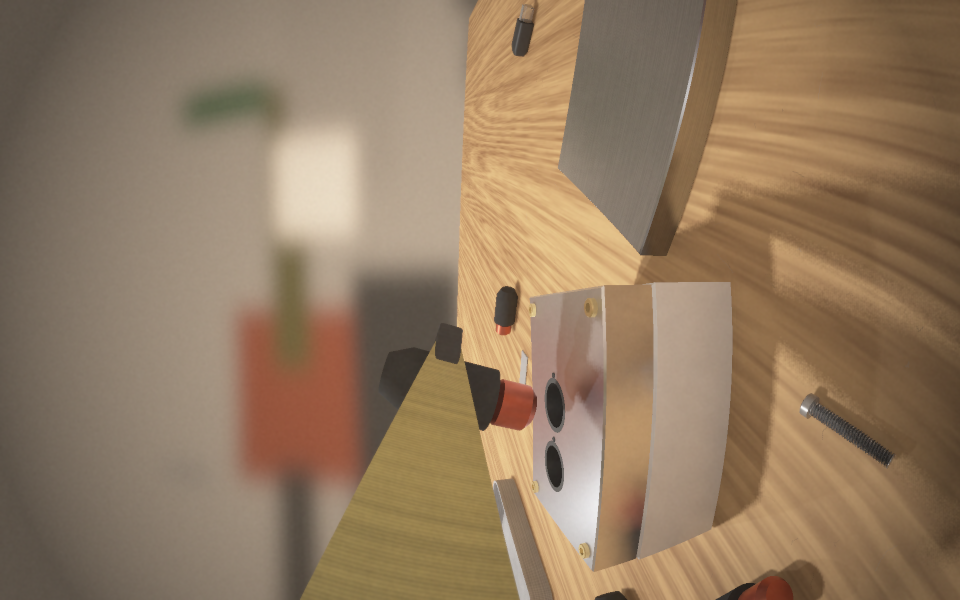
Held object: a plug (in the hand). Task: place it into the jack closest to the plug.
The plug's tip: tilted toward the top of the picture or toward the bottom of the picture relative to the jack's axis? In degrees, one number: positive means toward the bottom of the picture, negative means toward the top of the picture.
18
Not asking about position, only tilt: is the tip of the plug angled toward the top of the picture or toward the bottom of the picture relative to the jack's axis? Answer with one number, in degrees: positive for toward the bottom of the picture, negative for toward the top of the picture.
18
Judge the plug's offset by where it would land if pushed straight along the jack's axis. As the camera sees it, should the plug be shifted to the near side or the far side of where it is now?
the far side
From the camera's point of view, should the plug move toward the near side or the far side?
Toward the far side.
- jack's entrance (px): [554, 405]
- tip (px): [530, 409]
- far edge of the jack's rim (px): [546, 406]
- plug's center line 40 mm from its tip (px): [410, 379]
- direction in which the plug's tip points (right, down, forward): [0.95, 0.27, 0.11]
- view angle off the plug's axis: 71 deg
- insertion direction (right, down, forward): [0.98, -0.03, 0.18]
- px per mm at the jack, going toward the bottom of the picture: 2.8
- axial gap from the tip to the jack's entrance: 10.2 mm
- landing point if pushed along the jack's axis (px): [559, 406]
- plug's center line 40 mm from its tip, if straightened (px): [406, 419]
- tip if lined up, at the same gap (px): [526, 408]
